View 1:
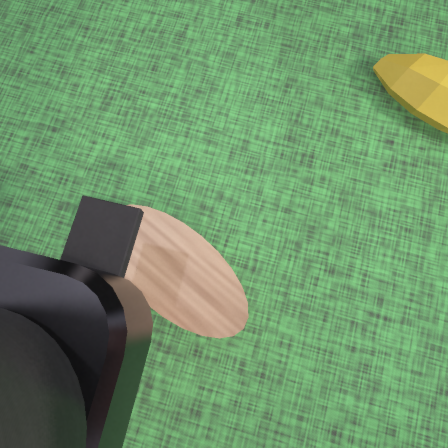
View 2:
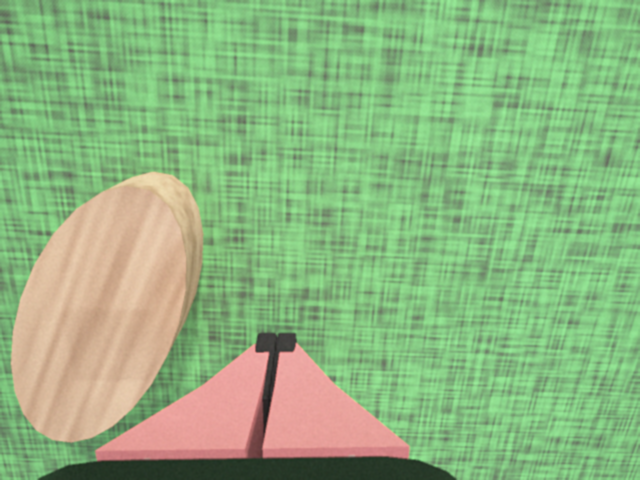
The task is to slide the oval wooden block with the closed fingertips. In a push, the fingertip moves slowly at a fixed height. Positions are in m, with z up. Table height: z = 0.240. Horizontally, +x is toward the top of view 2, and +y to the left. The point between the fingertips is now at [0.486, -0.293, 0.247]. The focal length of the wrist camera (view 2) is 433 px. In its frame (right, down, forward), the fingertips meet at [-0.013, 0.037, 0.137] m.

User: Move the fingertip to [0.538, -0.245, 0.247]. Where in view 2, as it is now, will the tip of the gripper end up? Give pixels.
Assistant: [94, 196]

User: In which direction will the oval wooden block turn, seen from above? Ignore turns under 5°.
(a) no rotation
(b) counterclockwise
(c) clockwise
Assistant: b
